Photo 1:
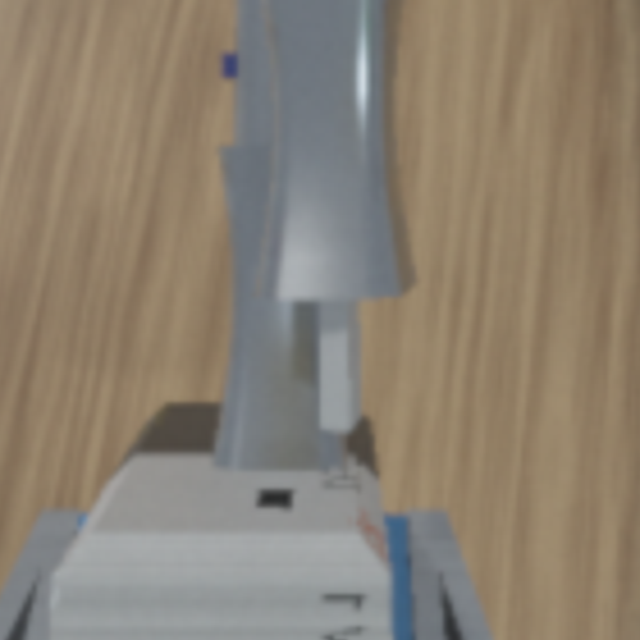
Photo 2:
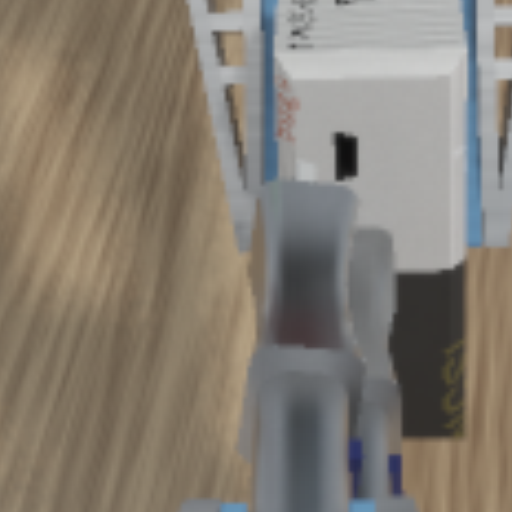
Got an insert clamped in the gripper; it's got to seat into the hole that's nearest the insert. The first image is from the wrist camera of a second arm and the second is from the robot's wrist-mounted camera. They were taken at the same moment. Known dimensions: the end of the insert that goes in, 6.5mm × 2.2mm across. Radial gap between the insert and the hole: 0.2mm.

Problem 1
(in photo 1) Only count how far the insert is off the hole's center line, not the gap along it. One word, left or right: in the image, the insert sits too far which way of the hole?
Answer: right
